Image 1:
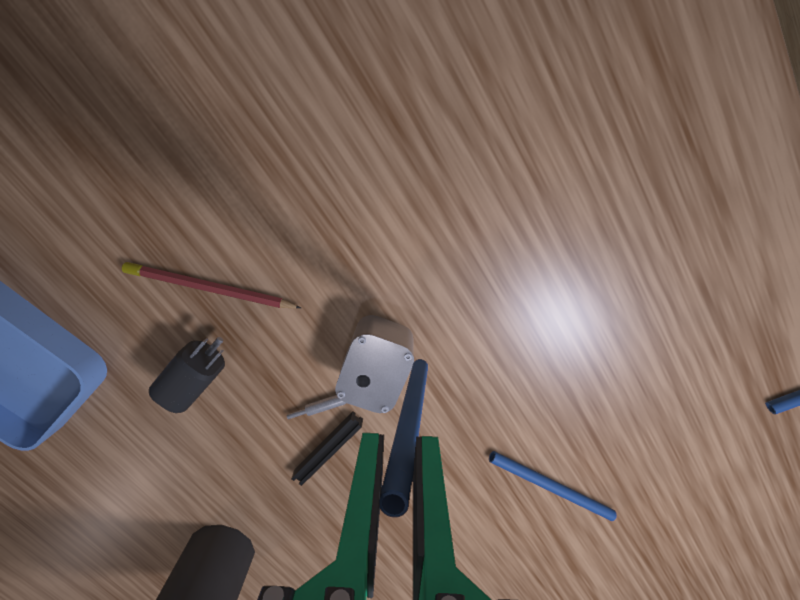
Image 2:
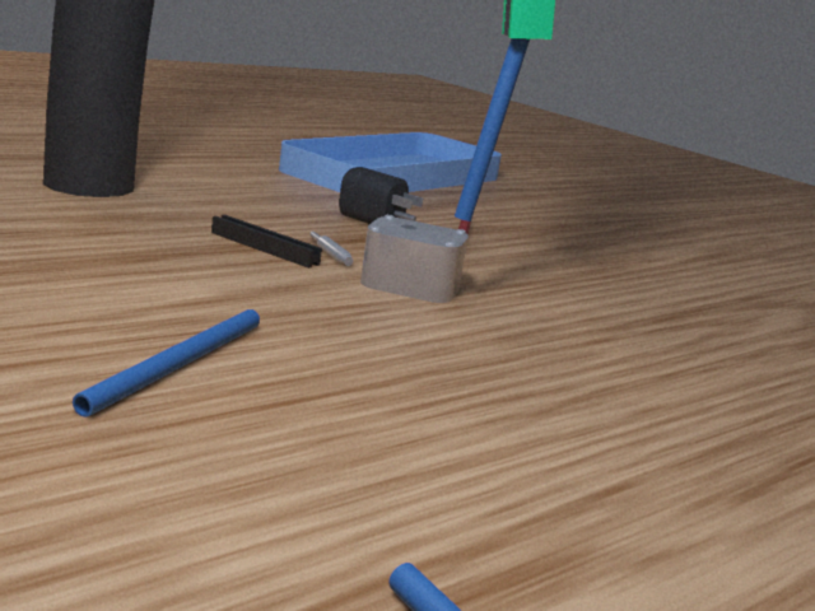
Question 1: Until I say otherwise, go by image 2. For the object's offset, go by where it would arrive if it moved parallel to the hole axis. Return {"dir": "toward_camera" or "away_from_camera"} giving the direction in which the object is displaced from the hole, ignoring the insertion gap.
{"dir": "toward_camera"}
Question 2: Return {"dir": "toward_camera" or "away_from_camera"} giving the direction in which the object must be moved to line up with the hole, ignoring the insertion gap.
{"dir": "away_from_camera"}
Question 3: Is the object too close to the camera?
Yes.
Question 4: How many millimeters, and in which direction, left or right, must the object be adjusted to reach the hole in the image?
28.7 mm, left
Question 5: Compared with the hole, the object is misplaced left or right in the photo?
Right
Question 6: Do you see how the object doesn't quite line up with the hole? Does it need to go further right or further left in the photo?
It needs to go further left.
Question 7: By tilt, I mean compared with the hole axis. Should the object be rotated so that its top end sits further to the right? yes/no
no
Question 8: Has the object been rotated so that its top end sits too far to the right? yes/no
yes
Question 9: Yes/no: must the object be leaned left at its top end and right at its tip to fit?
yes
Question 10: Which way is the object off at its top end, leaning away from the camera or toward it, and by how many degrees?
Away from the camera, 7°
